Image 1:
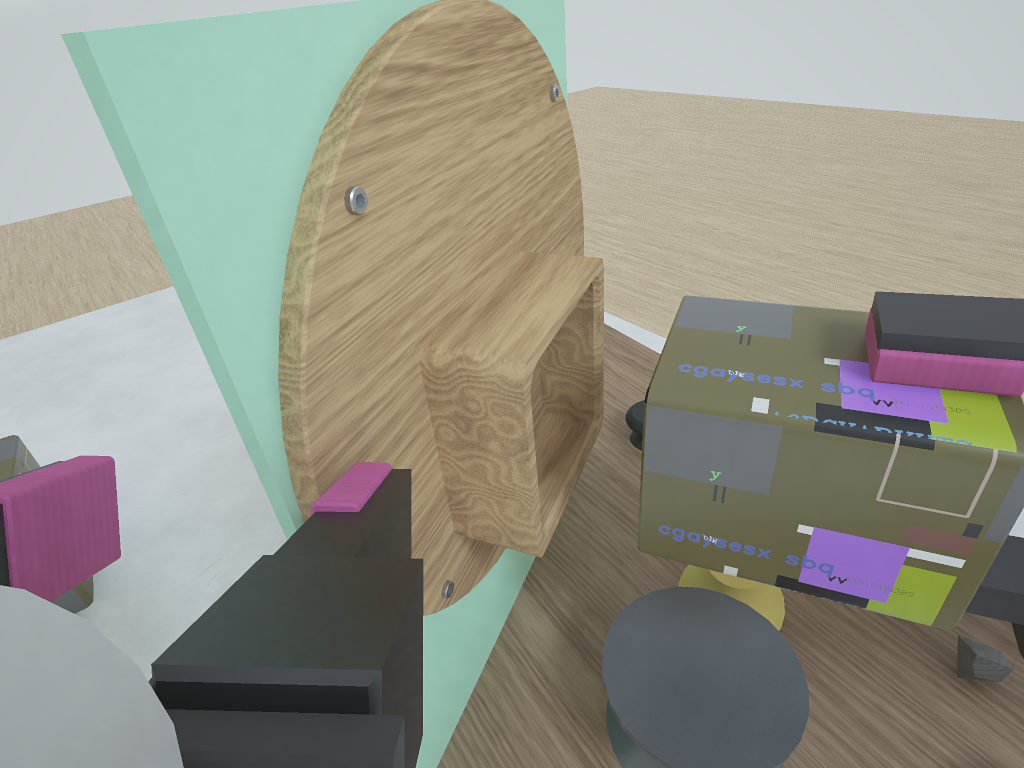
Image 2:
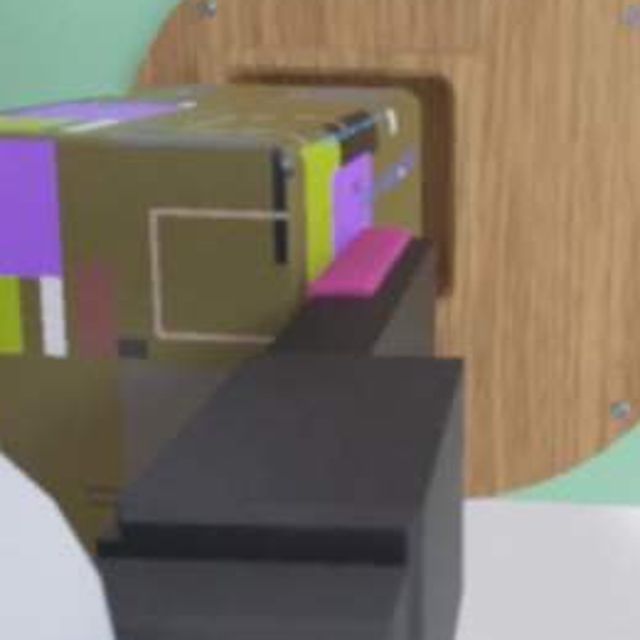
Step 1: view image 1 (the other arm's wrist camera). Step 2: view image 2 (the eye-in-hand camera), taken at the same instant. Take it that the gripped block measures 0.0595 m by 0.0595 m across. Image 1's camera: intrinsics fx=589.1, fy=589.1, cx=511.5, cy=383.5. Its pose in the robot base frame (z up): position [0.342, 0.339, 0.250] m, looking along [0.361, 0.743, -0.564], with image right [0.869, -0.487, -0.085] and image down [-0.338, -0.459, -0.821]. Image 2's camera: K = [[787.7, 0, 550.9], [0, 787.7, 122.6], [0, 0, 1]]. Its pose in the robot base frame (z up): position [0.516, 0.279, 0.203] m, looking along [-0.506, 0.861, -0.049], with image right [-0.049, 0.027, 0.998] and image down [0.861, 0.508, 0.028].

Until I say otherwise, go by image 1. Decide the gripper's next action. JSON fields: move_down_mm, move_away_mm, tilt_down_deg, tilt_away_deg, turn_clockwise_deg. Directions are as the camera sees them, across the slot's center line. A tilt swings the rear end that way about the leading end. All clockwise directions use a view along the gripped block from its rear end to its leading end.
{"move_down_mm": -0.3, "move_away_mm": 0.3, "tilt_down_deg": 0, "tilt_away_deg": 0, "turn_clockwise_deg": 0}
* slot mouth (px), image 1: (572, 403)
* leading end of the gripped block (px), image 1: (661, 419)
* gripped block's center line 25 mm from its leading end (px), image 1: (748, 434)
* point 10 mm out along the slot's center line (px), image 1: (602, 408)
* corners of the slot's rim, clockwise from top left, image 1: (598, 277), (599, 421), (545, 537), (532, 375)
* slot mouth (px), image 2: (335, 188)
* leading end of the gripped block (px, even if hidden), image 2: (295, 213)
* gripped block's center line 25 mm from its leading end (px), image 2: (249, 243)
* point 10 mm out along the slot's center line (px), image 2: (322, 197)
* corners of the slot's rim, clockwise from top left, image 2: (219, 71), (448, 77), (447, 303), (226, 294)
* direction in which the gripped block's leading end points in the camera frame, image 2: [0.05, -0.13, 0.99]
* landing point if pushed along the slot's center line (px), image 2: (334, 187)
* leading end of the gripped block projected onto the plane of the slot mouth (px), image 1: (572, 404)
